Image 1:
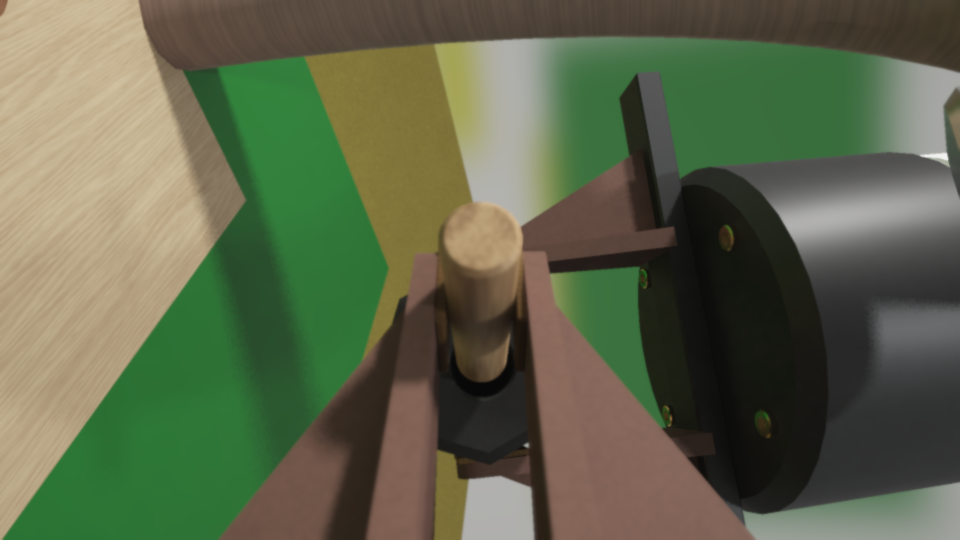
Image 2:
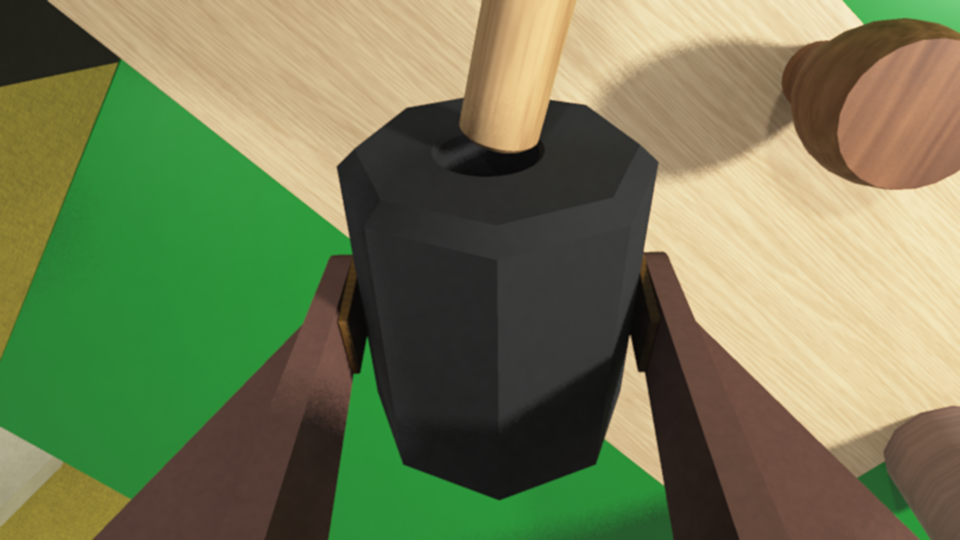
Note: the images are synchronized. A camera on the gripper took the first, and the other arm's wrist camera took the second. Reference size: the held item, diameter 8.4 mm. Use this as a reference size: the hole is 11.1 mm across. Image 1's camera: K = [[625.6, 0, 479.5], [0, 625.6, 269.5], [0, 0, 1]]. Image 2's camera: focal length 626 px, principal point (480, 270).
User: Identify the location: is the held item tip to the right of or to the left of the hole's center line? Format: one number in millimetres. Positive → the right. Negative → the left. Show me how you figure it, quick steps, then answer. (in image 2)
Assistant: Leading end at (497, 135), hole at (488, 149)
Gap along the axis ≈ 1.6 mm
Pushed straight in, it lands at (498, 149)
Its miss has a component of 9.9 px to the right
Scale that way ≈ 9.42 px/mm
Offset = 9.9 / 9.42 = 1.1 mm
Answer: +1.1
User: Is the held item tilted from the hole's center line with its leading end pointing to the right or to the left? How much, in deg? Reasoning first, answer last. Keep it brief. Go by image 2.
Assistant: Leading end at (497, 135)
10 mm back along its center line: (519, 41)
If it were straight, that would be at (497, 38)
The difference has a component of 22.2 px to the right
At about 10.56 px/mm, that's 22.2 / 10.56 = 2.1 mm
Its rear end leans asin(2.1 / 10) = 12° that way, so its leading end points to the left
Answer: left, 12 degrees
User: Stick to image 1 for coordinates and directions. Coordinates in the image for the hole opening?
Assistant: (481, 364)
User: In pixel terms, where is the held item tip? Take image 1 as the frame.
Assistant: (481, 358)
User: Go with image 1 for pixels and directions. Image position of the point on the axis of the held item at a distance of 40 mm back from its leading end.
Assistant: (480, 264)
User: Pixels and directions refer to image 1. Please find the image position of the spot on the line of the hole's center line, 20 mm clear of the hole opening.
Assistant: (481, 360)
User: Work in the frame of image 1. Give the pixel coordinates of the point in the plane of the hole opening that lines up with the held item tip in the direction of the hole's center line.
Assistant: (481, 358)
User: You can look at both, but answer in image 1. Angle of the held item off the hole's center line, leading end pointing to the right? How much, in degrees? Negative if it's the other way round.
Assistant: 0
